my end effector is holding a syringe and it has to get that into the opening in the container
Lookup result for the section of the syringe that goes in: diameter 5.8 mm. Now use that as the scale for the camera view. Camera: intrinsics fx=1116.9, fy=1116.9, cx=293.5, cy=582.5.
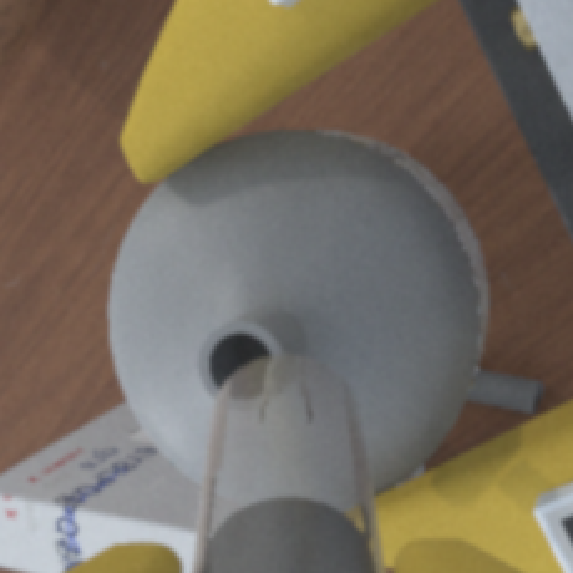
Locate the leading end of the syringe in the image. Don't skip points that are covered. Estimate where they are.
[285, 371]

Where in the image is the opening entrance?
[241, 367]

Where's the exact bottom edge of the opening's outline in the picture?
[242, 400]

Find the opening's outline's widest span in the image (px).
69

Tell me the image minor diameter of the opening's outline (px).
64

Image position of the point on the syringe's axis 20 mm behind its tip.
[286, 443]

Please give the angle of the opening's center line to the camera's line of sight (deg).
18.0

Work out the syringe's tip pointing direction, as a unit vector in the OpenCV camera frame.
[-0.01, -0.54, 0.84]

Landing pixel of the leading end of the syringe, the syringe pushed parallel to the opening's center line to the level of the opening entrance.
[287, 370]

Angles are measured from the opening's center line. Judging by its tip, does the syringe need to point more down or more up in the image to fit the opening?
down

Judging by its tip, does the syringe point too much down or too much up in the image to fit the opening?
up

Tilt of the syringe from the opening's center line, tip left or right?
left

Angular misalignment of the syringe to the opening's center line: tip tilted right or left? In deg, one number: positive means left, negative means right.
12.5
